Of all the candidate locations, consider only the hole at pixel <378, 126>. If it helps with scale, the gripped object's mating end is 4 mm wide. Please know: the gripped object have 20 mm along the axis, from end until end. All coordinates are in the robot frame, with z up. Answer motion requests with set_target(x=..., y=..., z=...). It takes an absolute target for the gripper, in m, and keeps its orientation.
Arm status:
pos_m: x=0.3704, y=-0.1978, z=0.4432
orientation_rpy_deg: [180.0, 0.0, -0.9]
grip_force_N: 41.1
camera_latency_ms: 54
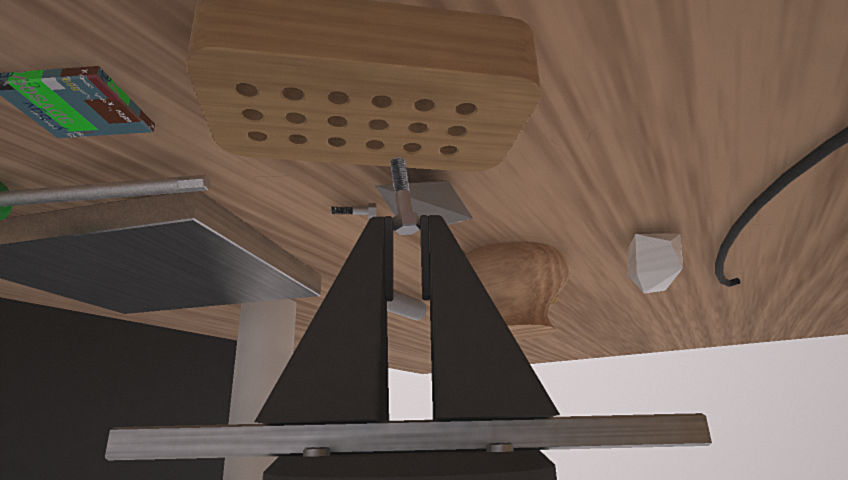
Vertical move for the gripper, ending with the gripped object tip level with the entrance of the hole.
set_target(x=0.3704, y=-0.1978, z=0.4316)
